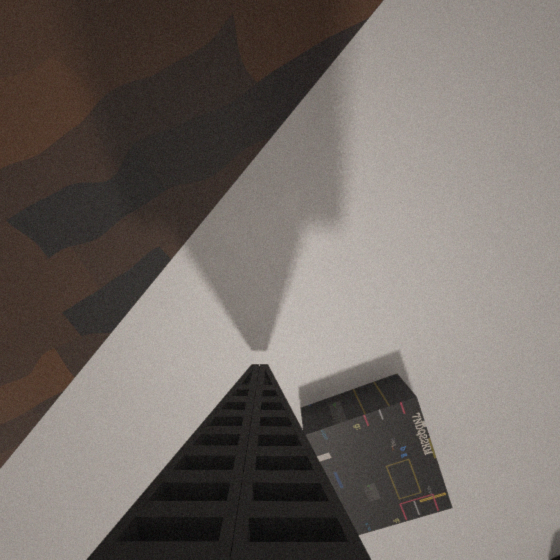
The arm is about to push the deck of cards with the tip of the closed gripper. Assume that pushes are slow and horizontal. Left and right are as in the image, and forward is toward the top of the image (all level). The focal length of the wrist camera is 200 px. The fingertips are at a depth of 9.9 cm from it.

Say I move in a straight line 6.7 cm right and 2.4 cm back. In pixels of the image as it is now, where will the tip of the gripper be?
(388, 409)

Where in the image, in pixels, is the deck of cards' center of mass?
(375, 457)

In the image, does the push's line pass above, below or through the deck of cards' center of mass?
Above it

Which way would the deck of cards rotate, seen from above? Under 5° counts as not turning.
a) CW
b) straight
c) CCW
a

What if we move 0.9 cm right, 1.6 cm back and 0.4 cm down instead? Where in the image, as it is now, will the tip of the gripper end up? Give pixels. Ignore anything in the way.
(278, 392)

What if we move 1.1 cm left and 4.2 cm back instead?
(241, 437)
